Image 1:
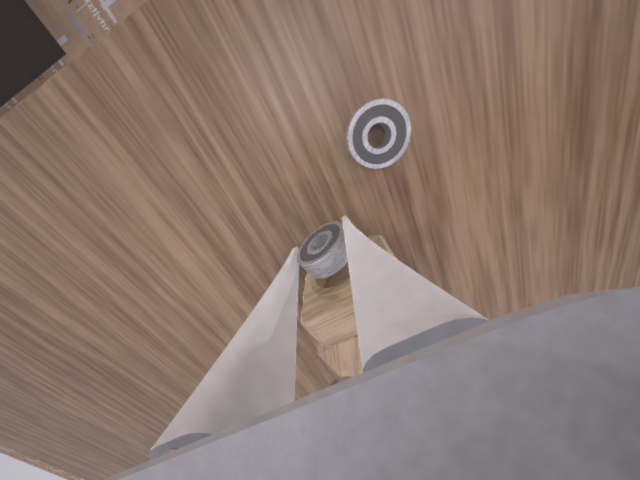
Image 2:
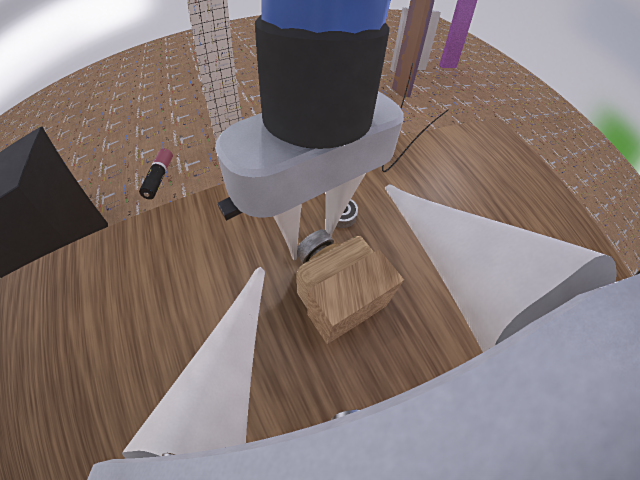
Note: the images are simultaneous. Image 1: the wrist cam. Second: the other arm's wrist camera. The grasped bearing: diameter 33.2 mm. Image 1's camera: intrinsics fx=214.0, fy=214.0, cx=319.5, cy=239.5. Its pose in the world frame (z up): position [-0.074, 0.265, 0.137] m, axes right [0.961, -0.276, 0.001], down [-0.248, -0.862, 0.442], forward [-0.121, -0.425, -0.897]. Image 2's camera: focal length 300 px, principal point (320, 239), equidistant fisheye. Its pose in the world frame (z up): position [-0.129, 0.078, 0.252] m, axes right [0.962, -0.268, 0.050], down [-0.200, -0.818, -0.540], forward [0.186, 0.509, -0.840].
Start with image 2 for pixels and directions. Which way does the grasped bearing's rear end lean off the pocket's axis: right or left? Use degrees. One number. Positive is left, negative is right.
2
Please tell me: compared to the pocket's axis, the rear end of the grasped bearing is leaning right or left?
left
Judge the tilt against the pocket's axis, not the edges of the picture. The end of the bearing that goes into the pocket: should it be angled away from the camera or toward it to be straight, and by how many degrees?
Toward the camera, 7°
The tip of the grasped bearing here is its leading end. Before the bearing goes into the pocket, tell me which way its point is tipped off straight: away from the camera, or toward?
Away
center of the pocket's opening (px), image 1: (338, 265)
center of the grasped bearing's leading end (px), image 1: (331, 255)
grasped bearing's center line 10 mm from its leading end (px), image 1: (320, 244)
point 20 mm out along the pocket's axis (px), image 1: (320, 240)
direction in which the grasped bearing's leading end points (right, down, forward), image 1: [0.61, 0.66, 0.44]
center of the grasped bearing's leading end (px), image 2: (318, 252)
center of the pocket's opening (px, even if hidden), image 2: (324, 259)
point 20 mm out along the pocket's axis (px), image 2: (311, 242)
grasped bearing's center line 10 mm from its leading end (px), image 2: (311, 243)
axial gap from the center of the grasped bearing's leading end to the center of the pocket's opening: 8.8 mm
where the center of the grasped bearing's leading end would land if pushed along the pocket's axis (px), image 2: (324, 259)
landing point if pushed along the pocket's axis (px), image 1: (338, 265)
